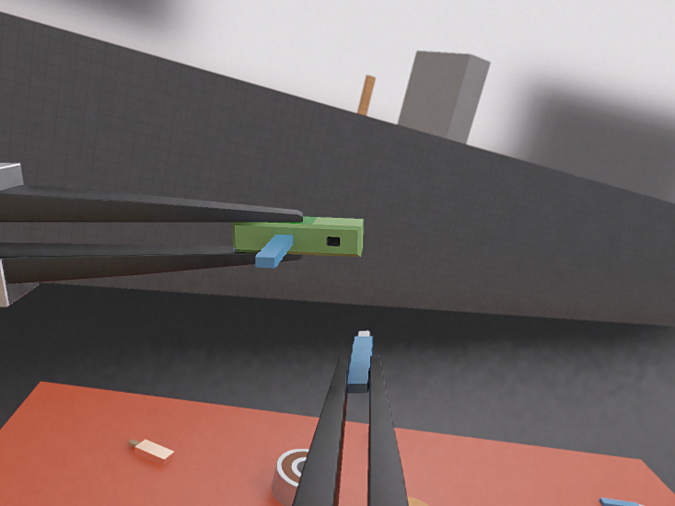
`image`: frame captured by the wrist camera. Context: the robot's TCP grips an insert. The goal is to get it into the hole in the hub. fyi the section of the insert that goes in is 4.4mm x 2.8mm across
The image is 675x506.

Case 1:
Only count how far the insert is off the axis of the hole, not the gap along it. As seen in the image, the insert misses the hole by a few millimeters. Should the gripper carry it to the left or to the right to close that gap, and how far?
To the left, 20 mm
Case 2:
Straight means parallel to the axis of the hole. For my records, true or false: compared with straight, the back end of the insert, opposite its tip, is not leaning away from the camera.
False
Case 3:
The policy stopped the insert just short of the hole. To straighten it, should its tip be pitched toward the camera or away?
Its tip should be pitched away from the camera.
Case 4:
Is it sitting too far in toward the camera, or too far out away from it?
Too far out away from it
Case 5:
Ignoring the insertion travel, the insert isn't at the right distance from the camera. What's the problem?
It's too far from the camera.
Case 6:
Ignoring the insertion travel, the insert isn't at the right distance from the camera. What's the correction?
Bring it closer to the camera.
